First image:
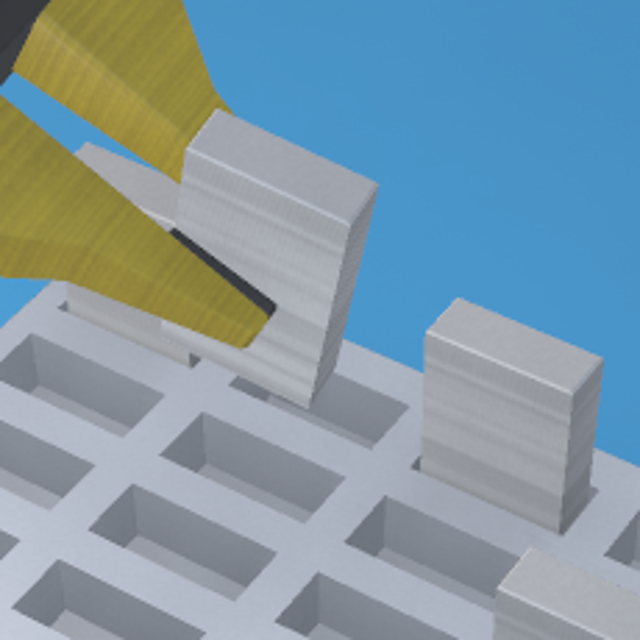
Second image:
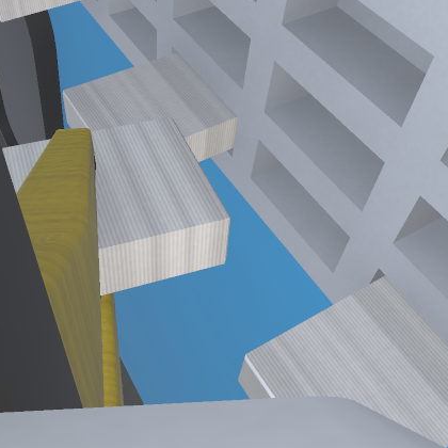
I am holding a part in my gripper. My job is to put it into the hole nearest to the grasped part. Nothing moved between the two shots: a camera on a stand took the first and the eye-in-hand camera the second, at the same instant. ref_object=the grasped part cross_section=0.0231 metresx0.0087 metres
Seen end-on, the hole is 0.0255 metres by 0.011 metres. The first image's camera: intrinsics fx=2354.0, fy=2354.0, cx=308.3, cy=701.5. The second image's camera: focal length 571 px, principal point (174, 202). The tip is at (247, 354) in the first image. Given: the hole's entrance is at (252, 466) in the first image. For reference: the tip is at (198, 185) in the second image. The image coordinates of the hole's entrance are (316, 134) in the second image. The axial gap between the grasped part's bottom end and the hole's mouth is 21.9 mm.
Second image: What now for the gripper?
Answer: Tilt the part's tail end 10.3° down in the image and 5.6° closer to the camera, pivoting on its tip. Twist it 7.7° clockwise, as seen from its tail end. Then push it straight in.

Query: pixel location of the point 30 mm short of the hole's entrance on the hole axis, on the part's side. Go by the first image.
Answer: (245, 310)

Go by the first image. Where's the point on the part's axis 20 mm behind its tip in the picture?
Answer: (265, 256)

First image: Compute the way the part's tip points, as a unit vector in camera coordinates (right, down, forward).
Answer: [-0.14, 0.52, 0.84]

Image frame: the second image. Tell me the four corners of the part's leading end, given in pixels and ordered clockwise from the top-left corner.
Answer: (172, 116), (232, 217), (227, 262), (172, 160)

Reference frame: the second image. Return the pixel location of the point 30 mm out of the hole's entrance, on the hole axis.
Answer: (148, 206)

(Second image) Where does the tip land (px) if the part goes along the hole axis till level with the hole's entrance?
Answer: (316, 134)

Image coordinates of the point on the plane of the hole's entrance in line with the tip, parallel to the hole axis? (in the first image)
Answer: (252, 466)

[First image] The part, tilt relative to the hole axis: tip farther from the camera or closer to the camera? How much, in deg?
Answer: 8.0° farther

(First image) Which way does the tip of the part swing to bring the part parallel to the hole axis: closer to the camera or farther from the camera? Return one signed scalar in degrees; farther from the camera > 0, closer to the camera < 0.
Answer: -8.0
